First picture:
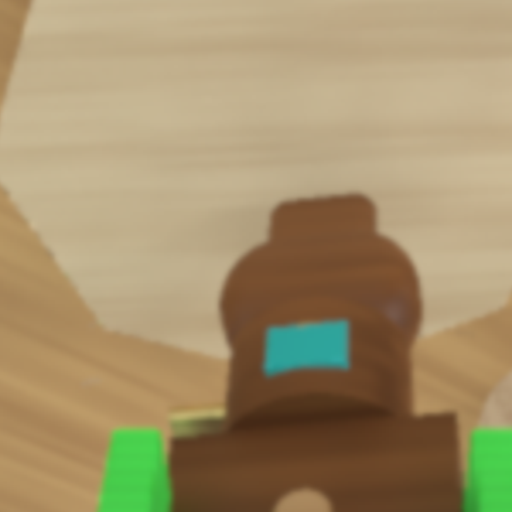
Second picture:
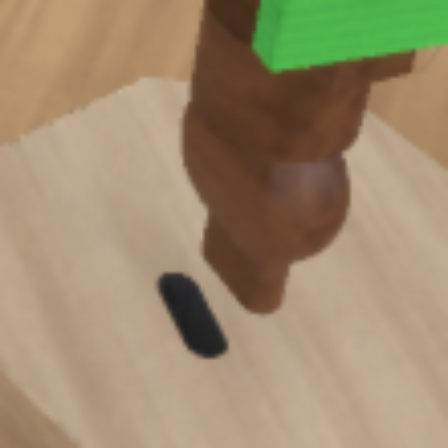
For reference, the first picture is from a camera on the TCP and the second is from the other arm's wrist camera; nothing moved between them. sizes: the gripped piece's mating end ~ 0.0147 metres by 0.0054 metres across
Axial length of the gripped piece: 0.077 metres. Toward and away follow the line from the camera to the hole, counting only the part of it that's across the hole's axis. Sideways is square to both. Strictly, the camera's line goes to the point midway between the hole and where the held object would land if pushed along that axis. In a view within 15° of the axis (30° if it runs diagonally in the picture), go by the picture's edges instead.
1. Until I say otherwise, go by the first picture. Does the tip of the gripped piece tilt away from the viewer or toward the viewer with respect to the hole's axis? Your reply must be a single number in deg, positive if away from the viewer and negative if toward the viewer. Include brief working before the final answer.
Tip at [323, 211]
30 mm back along its center line: [320, 369]
If it were straight, that would be at [339, 358]
The difference has a component of 9.5 px away from the viewer
At about 6.36 px/mm, that's 9.5 / 6.36 = 1.5 mm
Its rear end leans asin(1.5 / 30) = 3° that way, so its tip points toward the viewer
So: -3

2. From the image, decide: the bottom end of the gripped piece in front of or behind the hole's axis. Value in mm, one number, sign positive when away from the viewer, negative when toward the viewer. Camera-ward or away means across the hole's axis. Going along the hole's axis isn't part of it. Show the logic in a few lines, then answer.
The first picture: tip at [323, 211], hole at [324, 223]
The second picture: tip at [240, 278], hole at [191, 314]
Let g be the gap along the axis, d the offset away from the first picture's camera, and s the offset to the right in the first picture
s ≈ 0.0 mm
In the first picture it looks -1.7 mm out along the axis: 0.58 g + 0.81 d = -1.7
In the second picture it looks 6.4 mm out along the axis: 0.7 g - 0.45 d - 0.55 s = 6.4
Solving: g = 5.3 mm, d = -5.9 mm
So: -5.9

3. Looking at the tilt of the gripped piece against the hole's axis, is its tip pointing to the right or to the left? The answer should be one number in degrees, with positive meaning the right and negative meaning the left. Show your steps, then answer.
Tip at [323, 211]
30 mm back along its center line: [320, 369]
If it were straight, that would be at [339, 358]
The difference has a component of 20.1 px to the left
At about 8.53 px/mm, that's 20.1 / 8.53 = 2.4 mm
Its rear end leans asin(2.4 / 30) = 5° that way, so its tip points to the right
So: 5
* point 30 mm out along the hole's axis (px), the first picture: [340, 364]
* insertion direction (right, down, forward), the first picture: [-0.07, -0.59, 0.80]
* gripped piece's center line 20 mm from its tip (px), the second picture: [264, 159]
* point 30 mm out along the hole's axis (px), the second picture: [244, 146]
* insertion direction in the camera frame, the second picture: [-0.08, 0.75, 0.66]
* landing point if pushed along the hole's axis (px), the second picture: [231, 305]
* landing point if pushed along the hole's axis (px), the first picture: [320, 189]
